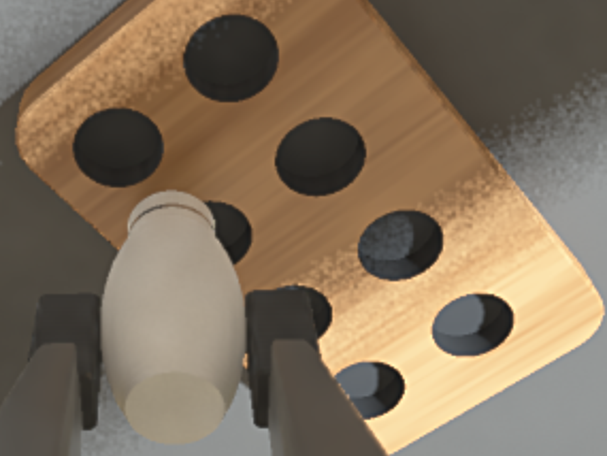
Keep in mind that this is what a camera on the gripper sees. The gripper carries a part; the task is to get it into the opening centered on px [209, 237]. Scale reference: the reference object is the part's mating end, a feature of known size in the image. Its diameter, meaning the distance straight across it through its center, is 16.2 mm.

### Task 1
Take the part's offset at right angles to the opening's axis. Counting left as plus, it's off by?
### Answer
7.1 mm
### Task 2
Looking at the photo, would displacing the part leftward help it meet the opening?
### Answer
No
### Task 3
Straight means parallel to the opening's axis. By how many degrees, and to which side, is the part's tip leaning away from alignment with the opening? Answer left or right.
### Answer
2 degrees, right
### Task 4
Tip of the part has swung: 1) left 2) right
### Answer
2
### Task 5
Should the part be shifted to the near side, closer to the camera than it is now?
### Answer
No
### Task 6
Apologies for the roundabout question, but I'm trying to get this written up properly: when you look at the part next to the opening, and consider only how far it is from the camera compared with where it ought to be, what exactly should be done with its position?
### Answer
Move it farther from the camera
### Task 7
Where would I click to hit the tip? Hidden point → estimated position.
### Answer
(171, 225)
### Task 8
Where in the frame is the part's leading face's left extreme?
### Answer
(130, 228)
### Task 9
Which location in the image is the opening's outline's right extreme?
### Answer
(252, 233)
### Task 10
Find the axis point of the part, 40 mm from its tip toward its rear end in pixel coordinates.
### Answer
(173, 367)
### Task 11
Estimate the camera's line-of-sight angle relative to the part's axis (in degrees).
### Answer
35°
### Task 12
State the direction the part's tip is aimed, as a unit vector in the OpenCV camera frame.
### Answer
[0.03, -0.59, 0.81]
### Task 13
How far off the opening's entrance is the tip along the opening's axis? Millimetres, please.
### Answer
9.1 mm
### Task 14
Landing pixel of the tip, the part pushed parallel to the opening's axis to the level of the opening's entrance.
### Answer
(169, 199)
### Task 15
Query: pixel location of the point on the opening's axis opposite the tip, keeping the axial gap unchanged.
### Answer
(212, 263)
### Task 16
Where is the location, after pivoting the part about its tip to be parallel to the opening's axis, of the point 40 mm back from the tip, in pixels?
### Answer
(181, 362)
